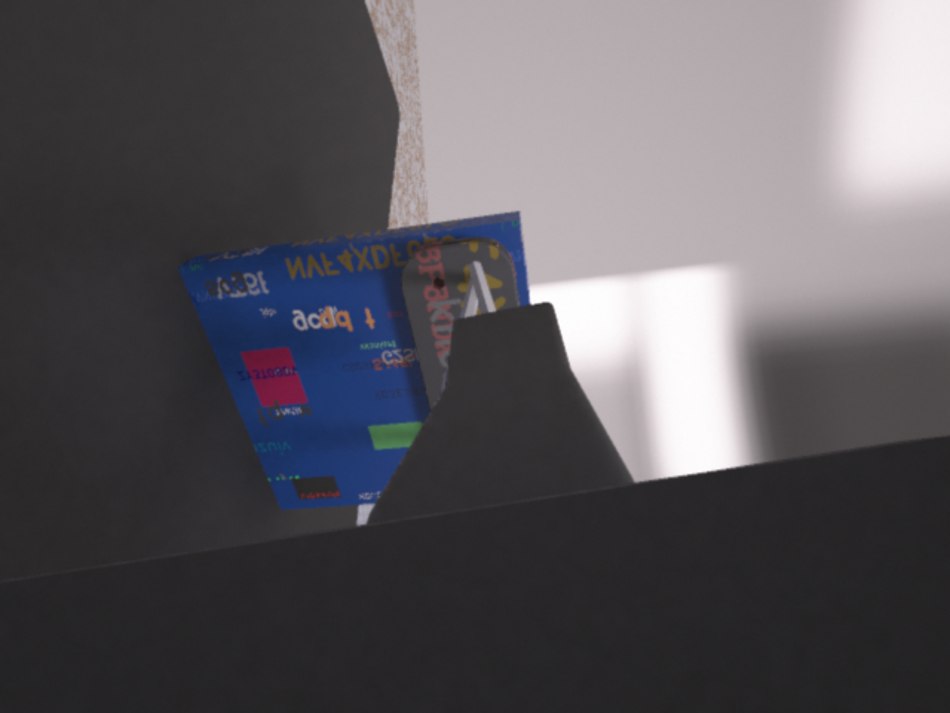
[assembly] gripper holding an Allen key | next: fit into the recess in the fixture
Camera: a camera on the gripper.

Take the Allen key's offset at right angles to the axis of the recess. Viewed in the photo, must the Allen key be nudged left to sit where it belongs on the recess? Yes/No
Yes
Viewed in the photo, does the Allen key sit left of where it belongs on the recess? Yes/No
No
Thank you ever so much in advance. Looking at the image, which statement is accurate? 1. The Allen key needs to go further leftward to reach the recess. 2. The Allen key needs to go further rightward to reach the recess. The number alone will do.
1
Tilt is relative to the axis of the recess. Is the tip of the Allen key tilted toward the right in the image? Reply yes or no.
no
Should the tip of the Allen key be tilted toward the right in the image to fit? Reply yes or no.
yes
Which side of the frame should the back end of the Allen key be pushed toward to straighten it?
Left
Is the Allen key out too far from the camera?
No
